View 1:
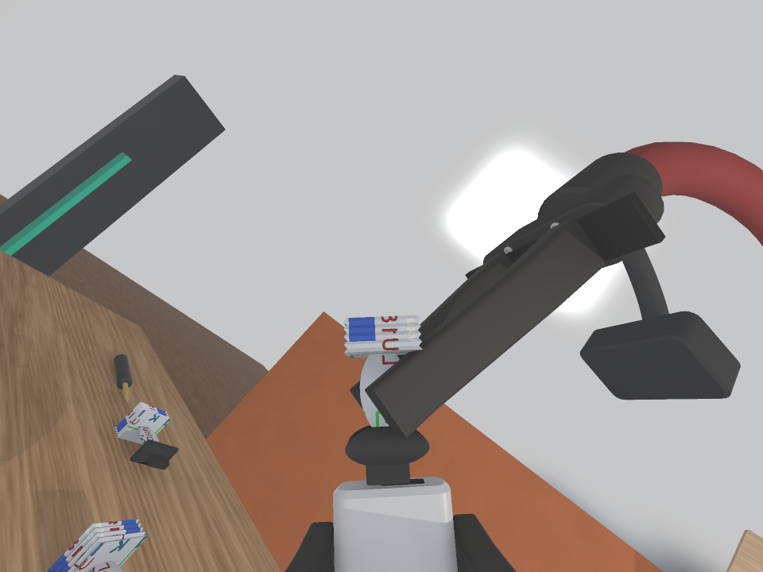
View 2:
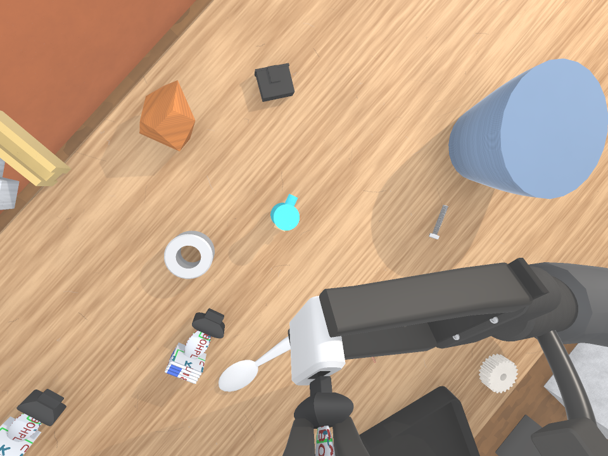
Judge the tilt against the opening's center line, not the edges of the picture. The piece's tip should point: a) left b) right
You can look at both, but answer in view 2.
a

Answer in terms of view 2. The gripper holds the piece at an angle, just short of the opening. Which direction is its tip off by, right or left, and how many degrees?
Right, 2 degrees

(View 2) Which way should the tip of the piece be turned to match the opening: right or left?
Left

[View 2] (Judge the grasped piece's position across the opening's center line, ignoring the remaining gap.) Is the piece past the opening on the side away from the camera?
Yes
